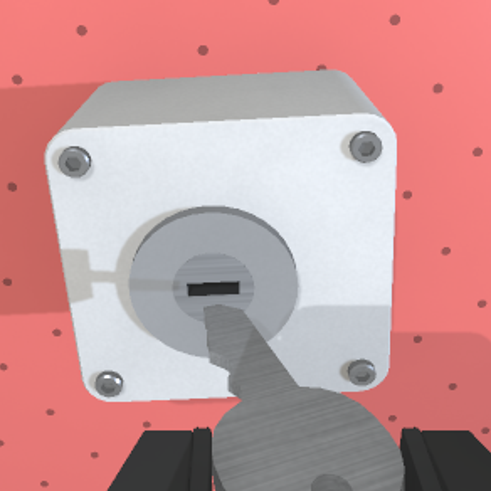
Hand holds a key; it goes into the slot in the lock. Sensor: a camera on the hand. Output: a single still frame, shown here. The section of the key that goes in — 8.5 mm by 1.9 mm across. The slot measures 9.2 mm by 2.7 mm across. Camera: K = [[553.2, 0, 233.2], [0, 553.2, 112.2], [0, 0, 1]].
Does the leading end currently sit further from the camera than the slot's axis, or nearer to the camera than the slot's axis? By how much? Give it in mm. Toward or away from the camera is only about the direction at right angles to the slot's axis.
Nearer, 1 mm
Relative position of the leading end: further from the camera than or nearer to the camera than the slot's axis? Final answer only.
Nearer
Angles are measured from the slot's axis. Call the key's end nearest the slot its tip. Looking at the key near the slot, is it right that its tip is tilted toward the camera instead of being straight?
No
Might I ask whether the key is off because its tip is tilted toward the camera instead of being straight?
No
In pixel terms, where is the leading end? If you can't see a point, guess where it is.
(211, 311)
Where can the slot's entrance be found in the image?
(213, 288)
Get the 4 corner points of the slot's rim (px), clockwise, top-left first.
(186, 283), (239, 281), (239, 293), (188, 296)
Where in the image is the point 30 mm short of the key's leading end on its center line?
(291, 439)
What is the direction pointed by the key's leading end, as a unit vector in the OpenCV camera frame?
[-0.34, -0.15, 0.93]
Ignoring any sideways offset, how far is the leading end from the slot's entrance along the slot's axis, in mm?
8 mm
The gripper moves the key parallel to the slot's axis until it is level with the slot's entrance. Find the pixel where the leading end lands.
(213, 282)
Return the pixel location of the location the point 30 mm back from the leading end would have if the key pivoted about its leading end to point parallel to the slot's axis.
(200, 485)
